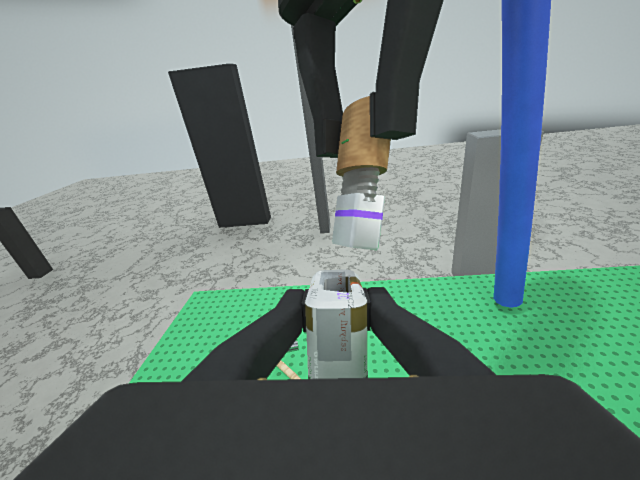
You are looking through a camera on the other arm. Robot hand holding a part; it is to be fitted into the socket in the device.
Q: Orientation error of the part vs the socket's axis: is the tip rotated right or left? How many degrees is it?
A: Left, 8°
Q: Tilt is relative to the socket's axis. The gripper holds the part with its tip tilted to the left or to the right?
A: The tip is tilted to the left.
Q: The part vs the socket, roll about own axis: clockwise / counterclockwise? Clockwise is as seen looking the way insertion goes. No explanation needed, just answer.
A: Counterclockwise
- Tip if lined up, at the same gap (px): (336, 246)
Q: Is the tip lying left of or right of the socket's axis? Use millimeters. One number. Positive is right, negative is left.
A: 6.9
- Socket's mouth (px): (337, 282)
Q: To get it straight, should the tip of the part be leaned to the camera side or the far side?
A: Lean it 5° to the far side.
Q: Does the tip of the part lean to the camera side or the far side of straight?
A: It leans to the camera side, by 5°.
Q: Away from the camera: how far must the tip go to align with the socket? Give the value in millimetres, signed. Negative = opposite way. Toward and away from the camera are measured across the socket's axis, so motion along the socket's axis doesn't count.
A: -0.4
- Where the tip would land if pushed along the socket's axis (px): (351, 282)
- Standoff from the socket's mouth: 17.3 mm
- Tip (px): (350, 246)
